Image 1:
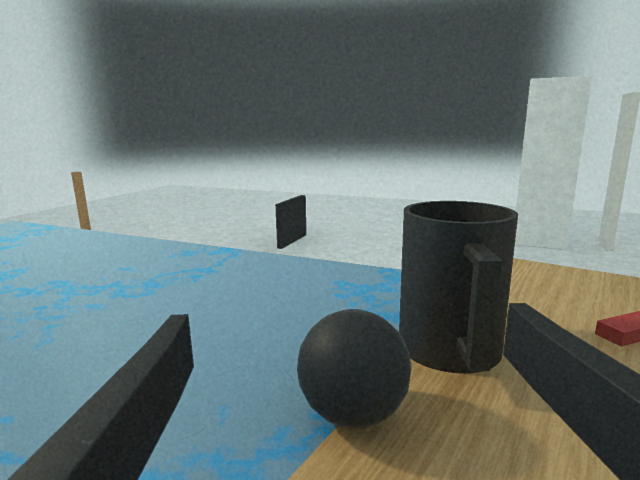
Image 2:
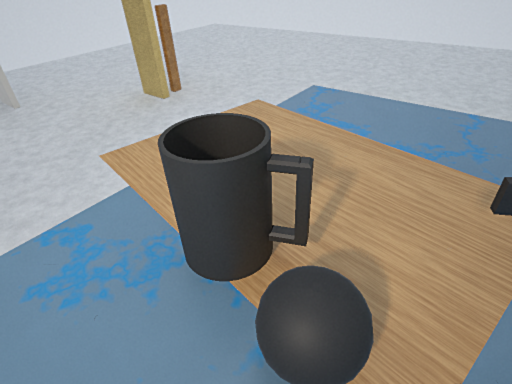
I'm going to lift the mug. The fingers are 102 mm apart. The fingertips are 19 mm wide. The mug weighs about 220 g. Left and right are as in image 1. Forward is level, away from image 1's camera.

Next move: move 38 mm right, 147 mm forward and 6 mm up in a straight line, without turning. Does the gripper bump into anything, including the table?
Yes
